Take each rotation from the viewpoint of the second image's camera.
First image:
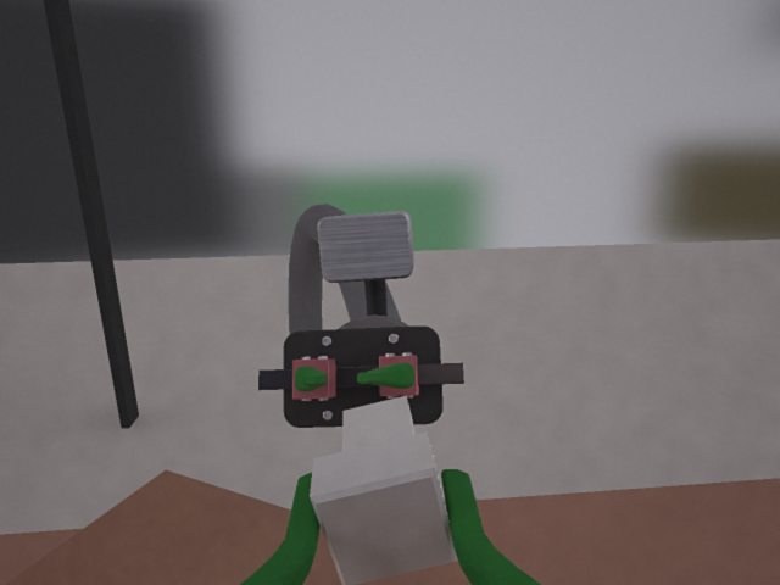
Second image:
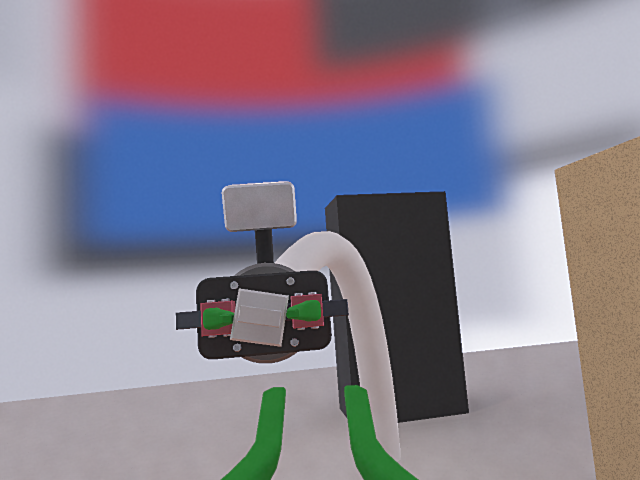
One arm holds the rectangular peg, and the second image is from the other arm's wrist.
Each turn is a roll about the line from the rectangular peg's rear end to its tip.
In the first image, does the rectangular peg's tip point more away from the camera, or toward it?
away
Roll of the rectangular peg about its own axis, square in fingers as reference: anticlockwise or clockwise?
clockwise
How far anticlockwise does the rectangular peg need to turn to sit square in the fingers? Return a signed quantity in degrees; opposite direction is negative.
12.5
